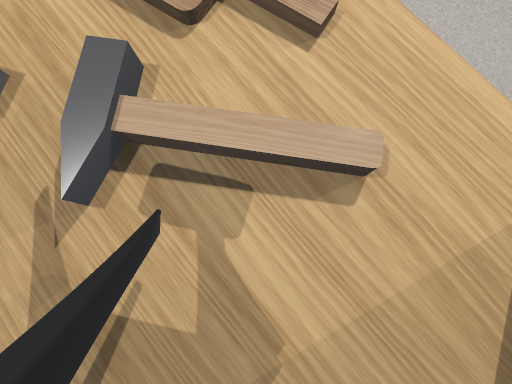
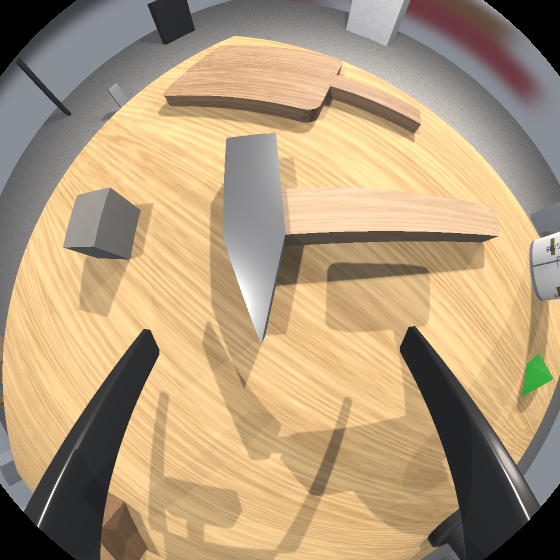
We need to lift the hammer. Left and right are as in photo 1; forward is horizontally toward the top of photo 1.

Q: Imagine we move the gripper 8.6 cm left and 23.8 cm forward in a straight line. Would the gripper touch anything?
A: Yes
